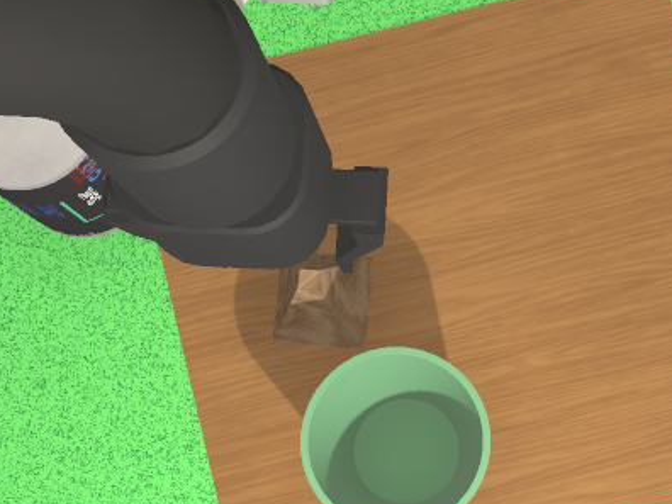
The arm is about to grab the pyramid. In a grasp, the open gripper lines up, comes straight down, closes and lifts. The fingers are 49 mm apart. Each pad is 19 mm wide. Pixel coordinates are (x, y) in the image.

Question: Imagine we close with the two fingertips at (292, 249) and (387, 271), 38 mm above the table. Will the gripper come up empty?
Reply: No
